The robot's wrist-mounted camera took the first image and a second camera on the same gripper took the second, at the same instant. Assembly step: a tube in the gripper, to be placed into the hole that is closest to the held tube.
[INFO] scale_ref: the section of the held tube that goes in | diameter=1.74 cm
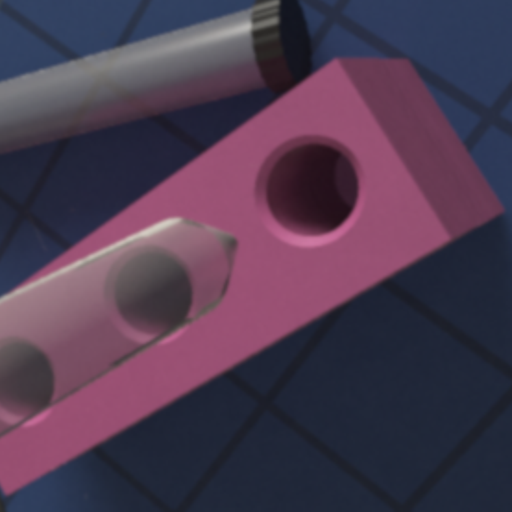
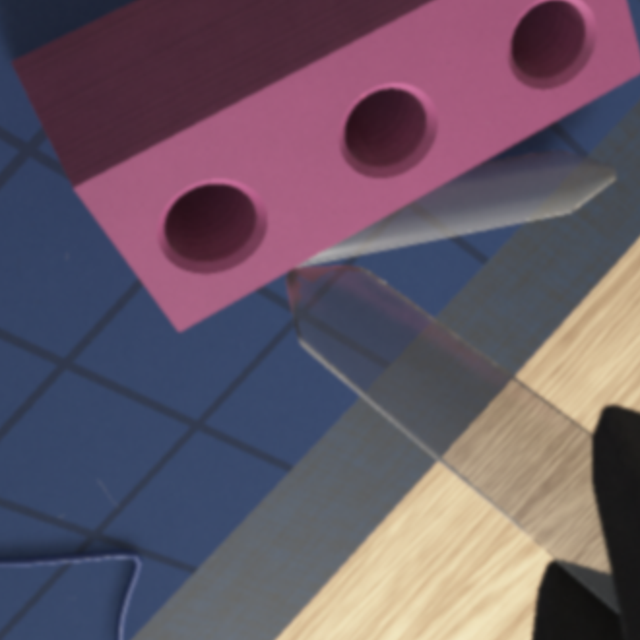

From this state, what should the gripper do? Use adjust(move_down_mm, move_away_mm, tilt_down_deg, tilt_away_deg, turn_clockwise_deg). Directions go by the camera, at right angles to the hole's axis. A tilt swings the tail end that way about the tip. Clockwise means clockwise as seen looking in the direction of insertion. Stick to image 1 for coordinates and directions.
adjust(-5.2, -6.6, -6, -10, 0)
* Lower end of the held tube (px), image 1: (227,244)
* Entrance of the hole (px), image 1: (308,191)
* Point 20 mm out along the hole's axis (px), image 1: (274,200)
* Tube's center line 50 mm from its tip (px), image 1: (67,330)
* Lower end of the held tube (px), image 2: (296,277)
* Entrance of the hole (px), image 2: (213,227)
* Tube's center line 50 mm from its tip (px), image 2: (452,399)
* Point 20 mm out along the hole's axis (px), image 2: (246,281)
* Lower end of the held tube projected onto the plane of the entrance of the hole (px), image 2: (242,196)
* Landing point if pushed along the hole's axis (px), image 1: (282,226)
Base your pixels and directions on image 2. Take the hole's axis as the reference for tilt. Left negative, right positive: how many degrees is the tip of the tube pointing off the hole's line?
-11°
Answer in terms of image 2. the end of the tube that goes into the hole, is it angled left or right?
left
